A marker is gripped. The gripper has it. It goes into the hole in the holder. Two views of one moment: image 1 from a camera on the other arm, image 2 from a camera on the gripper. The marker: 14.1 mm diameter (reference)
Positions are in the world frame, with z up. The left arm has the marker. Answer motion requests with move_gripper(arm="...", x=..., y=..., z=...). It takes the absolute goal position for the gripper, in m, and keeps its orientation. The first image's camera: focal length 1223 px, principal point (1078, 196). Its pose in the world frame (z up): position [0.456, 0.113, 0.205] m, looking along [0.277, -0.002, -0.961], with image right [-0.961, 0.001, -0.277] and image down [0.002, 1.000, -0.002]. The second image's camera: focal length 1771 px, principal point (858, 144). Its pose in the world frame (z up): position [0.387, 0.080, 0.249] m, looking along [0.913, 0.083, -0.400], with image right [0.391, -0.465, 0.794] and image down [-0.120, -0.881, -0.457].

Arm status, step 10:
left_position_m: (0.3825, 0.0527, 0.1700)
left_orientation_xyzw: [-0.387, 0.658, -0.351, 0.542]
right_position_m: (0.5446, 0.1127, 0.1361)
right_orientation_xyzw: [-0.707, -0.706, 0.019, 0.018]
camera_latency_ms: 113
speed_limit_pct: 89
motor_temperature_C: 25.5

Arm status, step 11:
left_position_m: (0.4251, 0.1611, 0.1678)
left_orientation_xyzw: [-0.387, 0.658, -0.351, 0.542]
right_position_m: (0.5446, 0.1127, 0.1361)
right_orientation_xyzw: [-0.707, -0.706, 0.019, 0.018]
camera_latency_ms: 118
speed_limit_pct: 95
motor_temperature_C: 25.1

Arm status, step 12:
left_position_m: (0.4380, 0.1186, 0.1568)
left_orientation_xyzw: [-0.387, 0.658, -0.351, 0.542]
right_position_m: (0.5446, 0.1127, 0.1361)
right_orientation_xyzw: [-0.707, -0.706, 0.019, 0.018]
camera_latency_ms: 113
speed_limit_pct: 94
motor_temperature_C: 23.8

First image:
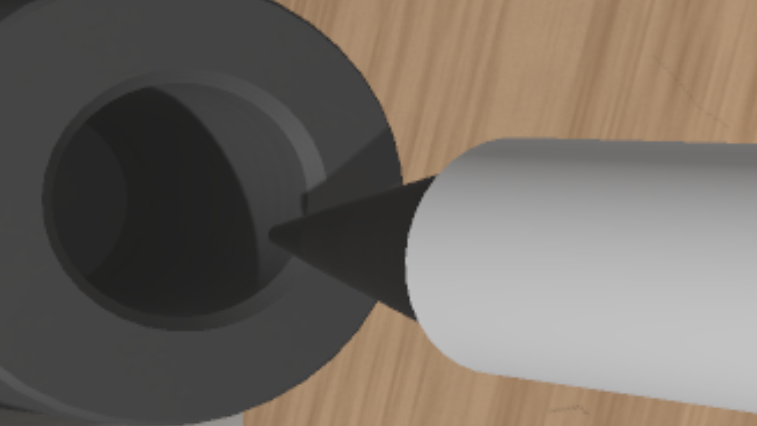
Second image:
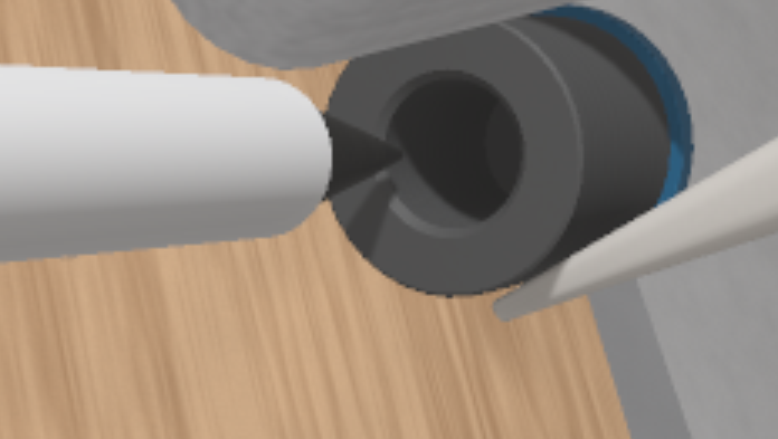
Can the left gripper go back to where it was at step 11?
move_gripper(arm="left", x=0.4251, y=0.1611, z=0.1678)

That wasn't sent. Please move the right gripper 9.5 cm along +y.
move_gripper(arm="right", x=0.5446, y=0.2077, z=0.1361)

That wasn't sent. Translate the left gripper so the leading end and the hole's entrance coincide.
move_gripper(arm="left", x=0.4396, y=0.1162, z=0.1611)
